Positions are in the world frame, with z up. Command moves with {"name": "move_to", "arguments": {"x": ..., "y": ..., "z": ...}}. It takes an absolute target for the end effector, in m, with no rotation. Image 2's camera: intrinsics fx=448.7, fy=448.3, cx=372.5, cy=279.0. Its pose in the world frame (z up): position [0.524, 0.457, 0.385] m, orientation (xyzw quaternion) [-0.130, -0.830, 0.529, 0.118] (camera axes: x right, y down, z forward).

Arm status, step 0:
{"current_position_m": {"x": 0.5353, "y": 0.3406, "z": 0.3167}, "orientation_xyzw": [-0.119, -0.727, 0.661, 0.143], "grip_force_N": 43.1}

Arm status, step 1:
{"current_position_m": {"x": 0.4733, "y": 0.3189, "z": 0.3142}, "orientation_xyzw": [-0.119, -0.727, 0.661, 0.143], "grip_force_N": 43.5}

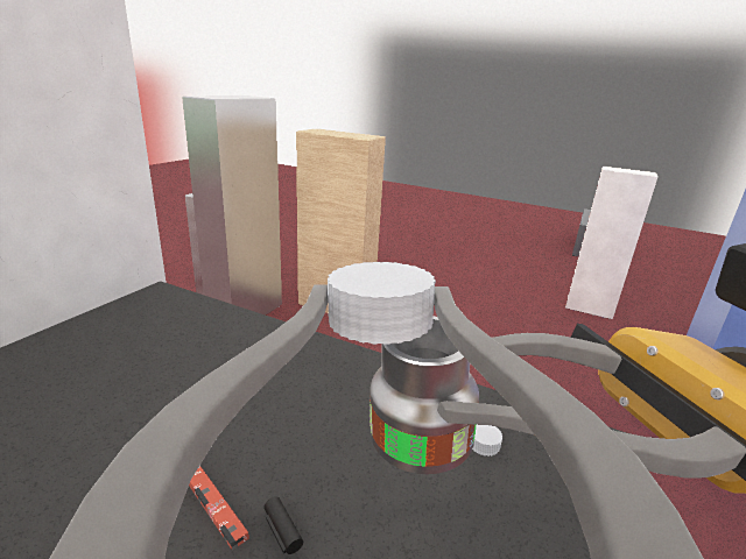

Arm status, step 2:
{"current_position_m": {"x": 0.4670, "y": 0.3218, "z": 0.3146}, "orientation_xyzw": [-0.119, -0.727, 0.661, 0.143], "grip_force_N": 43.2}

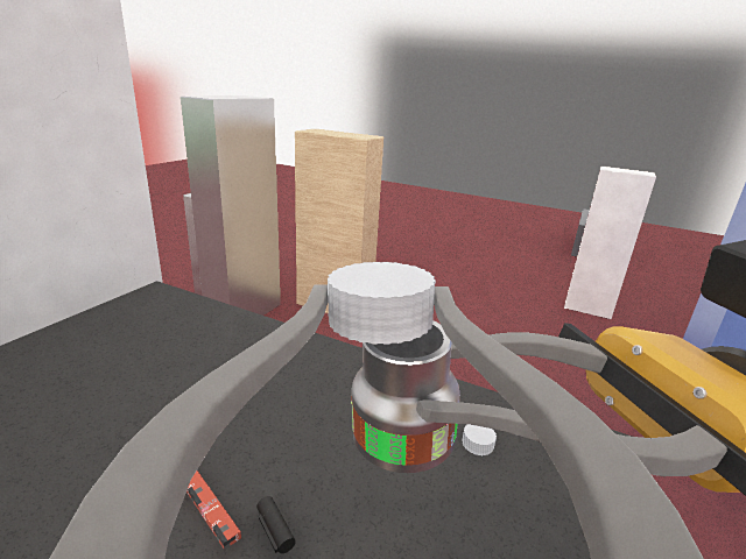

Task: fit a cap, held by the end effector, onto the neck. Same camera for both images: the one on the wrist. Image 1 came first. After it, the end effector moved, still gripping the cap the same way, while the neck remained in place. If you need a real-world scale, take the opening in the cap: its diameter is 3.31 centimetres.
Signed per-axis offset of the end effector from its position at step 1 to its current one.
{"x": -0.0063, "y": 0.0029, "z": 0.0004}
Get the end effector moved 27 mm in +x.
{"name": "move_to", "arguments": {"x": 0.4940, "y": 0.3218, "z": 0.3146}}
